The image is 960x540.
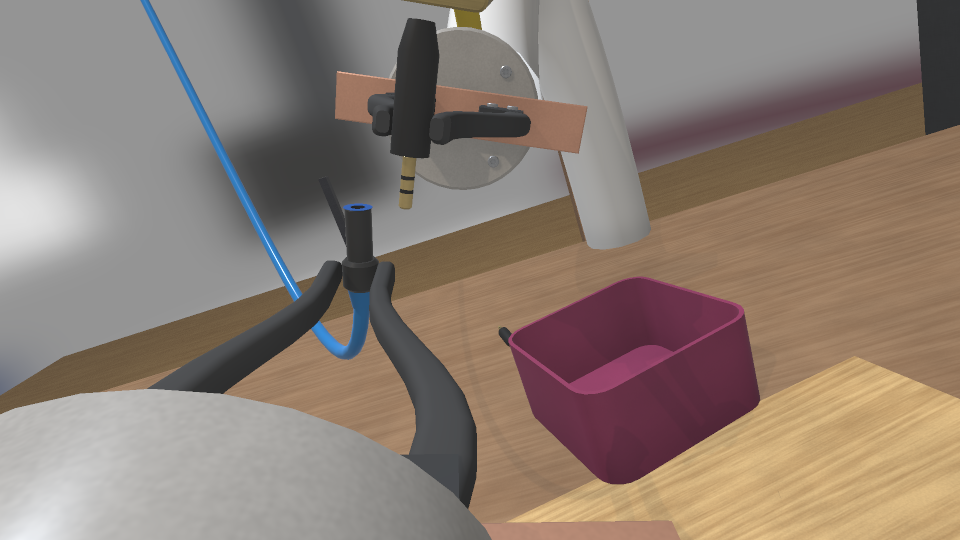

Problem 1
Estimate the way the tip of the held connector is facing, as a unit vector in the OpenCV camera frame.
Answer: [-0.13, 0.94, 0.32]
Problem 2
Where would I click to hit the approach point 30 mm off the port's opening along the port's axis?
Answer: [352, 92]
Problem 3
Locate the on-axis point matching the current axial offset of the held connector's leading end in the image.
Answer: [357, 200]
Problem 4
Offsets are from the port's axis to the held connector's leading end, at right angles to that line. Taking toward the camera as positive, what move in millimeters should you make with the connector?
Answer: -9.3 mm
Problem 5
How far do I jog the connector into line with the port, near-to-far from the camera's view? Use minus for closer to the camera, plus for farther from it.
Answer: +9.3 mm
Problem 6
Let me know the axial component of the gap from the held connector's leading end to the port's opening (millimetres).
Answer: 2.0 mm
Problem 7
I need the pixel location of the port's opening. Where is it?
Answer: [357, 207]
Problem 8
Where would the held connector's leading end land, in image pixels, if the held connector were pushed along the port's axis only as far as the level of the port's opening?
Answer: [405, 215]
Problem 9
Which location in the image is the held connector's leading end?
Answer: [405, 208]
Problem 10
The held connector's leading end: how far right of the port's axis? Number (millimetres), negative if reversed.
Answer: 12.5
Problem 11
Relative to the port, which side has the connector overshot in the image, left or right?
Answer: Right
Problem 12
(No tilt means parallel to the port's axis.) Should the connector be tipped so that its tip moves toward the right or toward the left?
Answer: Its tip should move toward the right.
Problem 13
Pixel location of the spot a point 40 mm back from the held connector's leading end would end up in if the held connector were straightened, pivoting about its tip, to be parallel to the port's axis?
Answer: [403, 42]
